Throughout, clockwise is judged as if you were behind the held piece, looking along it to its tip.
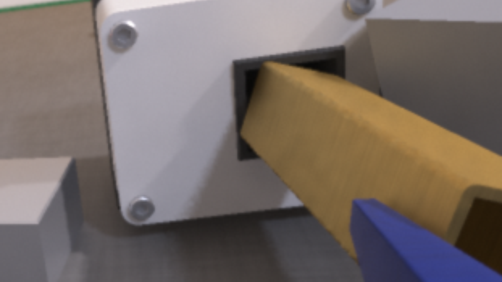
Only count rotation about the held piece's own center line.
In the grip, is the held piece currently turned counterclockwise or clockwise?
clockwise

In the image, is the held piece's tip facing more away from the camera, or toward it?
away
